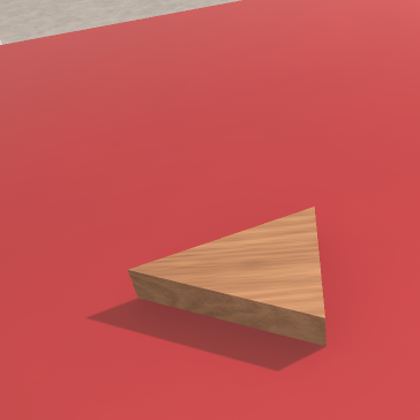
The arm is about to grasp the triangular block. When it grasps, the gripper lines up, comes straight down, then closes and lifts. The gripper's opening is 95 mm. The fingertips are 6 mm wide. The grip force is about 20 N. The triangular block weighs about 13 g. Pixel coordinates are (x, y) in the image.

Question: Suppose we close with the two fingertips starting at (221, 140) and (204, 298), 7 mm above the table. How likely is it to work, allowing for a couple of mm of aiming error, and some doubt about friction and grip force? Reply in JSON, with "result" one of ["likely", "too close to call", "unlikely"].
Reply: {"result": "unlikely"}
